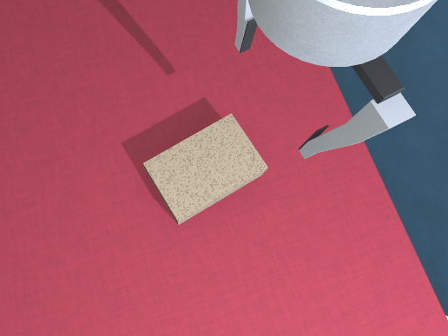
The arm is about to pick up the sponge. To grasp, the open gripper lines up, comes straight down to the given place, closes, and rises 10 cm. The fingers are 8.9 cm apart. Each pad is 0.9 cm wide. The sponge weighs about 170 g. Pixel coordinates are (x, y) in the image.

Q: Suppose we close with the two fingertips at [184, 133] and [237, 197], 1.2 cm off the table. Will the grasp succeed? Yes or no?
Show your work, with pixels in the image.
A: Way in: clear.
The fingers overlap it by 1.8 cm from their tips.
Width at the pads: 6.9 cm
Once gripped, the pads press on it about 5° from head-on.
Weight: about 170 g
Center of mass: [204, 169], 0.9 cm horizontally from the middle of where it's gripped
The pads can hold that.
Answer: Yes
